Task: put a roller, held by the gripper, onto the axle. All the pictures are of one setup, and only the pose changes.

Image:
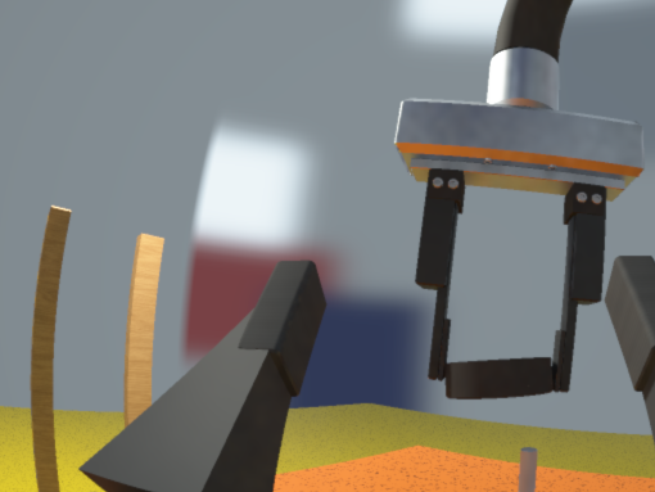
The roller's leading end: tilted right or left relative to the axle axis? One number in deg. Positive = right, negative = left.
5
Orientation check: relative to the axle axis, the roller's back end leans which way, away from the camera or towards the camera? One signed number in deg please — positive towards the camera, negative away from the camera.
-3
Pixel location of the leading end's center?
[499, 395]
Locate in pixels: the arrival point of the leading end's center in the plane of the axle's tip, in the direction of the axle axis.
[497, 441]

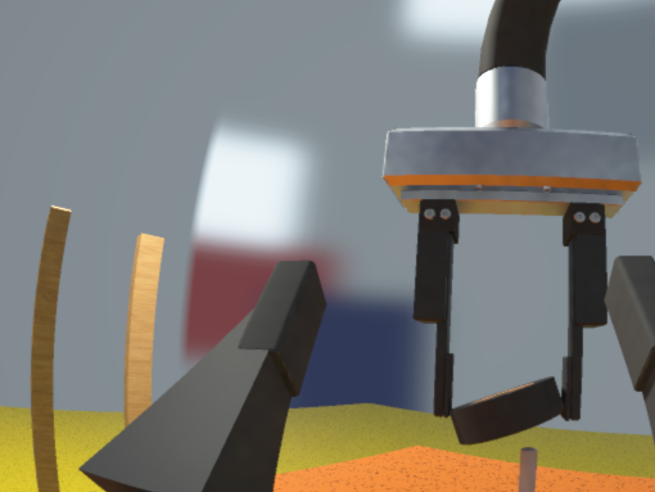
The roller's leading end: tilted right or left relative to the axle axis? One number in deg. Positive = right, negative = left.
20
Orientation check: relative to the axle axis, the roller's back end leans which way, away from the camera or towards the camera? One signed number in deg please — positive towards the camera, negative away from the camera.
-2
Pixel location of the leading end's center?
[512, 427]
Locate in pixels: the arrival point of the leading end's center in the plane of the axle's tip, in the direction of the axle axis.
[511, 445]

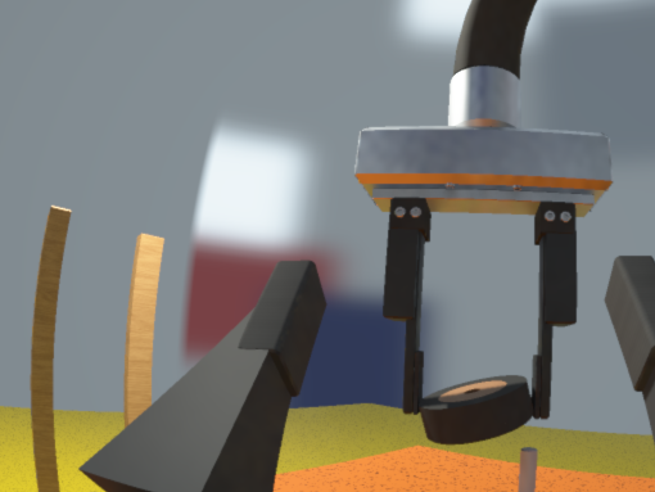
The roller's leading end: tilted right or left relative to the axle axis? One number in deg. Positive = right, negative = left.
15
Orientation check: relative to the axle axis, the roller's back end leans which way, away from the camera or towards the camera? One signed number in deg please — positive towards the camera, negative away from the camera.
8
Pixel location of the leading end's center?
[480, 424]
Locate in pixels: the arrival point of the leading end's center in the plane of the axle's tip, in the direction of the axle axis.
[479, 443]

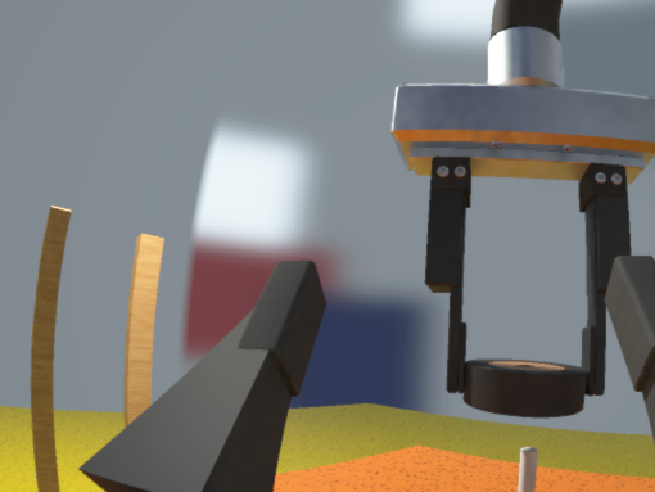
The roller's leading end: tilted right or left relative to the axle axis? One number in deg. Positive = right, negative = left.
-3
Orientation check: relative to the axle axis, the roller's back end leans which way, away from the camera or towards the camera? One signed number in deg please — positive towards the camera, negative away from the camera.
4
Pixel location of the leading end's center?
[523, 404]
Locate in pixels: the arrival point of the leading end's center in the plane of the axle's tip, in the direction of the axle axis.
[520, 453]
